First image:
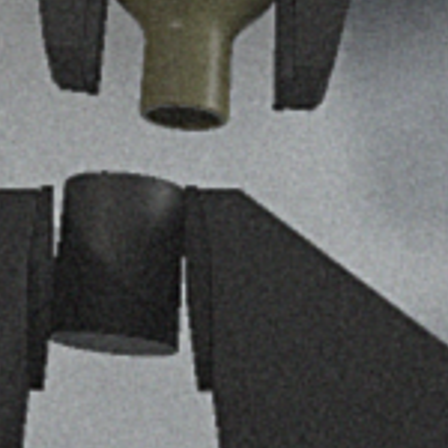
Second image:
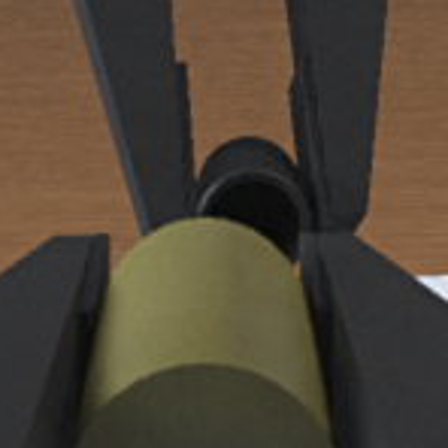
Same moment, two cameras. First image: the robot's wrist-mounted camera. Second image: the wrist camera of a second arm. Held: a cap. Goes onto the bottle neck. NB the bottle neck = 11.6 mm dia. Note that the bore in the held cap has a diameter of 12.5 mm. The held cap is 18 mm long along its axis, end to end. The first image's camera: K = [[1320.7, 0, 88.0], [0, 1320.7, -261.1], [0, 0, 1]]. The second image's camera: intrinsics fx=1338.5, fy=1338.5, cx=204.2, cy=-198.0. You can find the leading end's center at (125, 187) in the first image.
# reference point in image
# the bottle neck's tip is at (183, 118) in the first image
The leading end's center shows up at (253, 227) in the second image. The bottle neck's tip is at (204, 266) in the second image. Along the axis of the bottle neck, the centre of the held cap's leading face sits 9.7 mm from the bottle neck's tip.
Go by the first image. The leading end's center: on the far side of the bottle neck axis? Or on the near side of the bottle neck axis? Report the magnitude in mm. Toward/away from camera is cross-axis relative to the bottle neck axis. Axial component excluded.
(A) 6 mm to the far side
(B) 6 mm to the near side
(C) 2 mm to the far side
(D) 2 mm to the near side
D
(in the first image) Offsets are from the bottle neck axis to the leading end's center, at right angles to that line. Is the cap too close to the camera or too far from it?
Too close
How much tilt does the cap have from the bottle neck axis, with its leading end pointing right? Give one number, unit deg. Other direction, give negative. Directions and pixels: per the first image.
0
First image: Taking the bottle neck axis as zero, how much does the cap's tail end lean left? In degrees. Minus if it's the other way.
0
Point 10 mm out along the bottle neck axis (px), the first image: (178, 198)
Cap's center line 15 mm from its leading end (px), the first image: (114, 318)
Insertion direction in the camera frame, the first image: [0.10, -0.84, 0.53]
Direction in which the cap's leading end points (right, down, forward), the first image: [0.10, -0.84, 0.53]
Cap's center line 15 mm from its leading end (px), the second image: (249, 194)
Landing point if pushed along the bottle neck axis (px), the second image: (256, 251)
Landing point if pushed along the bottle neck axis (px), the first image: (132, 109)
